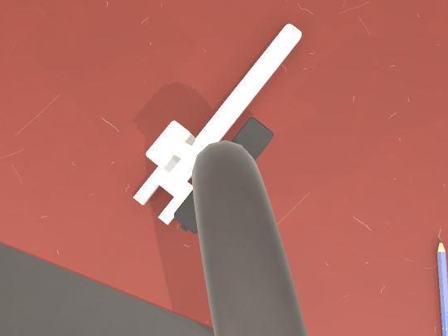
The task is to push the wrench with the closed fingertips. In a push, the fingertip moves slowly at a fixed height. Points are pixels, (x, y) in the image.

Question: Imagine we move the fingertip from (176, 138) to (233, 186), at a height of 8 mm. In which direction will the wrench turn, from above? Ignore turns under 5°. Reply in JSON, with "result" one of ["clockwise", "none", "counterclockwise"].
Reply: {"result": "counterclockwise"}
